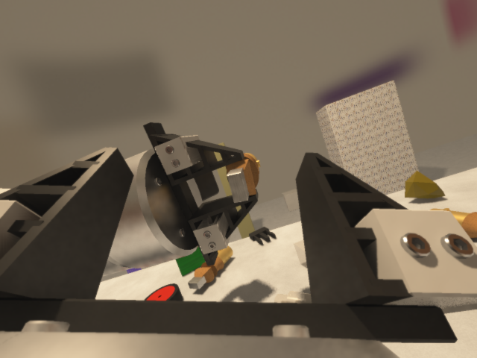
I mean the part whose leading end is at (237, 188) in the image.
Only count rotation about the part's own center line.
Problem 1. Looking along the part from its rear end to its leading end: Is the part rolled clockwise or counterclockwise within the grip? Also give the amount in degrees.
7° counterclockwise

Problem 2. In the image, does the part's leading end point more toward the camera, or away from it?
toward

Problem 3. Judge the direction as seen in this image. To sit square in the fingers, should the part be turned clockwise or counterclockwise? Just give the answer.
counterclockwise
